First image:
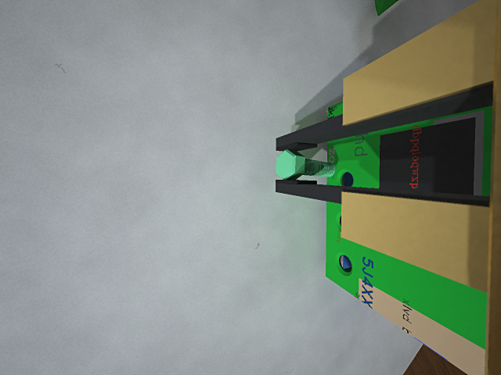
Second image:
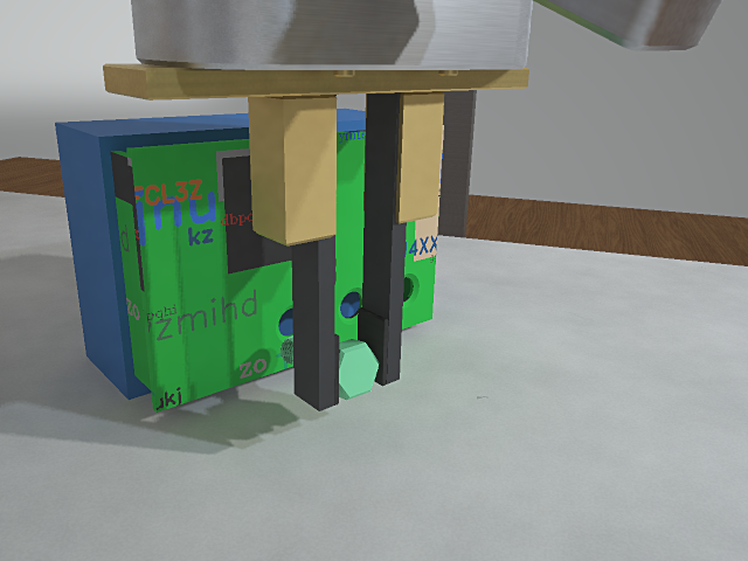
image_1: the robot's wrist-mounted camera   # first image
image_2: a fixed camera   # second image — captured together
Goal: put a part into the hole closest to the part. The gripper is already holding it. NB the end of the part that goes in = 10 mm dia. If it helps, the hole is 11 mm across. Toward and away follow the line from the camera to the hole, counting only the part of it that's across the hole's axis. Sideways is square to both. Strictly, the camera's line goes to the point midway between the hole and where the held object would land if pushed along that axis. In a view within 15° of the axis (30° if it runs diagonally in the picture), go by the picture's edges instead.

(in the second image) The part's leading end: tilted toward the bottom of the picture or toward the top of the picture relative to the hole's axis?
Down
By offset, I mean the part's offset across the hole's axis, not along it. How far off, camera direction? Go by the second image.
2.2 mm too close to the camera.
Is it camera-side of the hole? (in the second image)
Yes.
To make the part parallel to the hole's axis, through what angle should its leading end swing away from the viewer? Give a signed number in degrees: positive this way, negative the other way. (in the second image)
-10
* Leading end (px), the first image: (328, 169)
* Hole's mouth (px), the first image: (344, 180)
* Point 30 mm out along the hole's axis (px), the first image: (306, 180)
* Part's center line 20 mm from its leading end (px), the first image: (308, 167)
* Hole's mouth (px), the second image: (293, 323)
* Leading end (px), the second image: (292, 349)
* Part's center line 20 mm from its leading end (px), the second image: (323, 360)
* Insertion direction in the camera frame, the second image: [-0.65, -0.27, 0.71]
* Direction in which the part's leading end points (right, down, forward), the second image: [-0.60, -0.09, 0.80]
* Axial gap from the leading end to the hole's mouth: 9.0 mm
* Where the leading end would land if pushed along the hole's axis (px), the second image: (277, 340)
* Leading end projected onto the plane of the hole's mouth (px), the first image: (339, 170)
